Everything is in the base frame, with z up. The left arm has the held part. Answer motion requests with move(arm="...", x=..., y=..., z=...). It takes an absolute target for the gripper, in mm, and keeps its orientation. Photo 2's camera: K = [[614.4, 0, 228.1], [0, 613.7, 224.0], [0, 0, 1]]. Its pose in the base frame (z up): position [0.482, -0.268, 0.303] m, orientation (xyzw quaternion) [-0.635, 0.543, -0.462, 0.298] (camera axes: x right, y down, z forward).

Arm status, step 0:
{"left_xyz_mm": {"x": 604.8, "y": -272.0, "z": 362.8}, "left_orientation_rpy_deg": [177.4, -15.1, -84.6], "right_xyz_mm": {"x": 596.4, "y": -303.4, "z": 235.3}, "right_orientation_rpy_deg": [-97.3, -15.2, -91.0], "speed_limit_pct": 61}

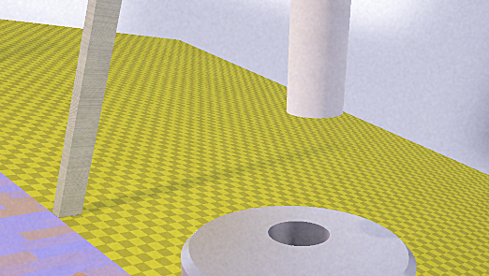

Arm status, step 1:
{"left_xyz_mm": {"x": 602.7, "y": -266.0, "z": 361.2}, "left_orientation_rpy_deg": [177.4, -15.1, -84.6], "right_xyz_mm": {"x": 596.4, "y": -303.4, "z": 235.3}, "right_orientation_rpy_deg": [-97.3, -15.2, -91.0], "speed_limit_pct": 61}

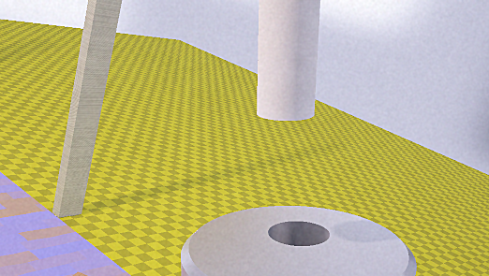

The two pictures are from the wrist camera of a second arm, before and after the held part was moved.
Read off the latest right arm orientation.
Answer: [-97.3, -15.2, -91.0]
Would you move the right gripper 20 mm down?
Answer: move(arm="right", x=596.4, y=-303.4, z=215.3)
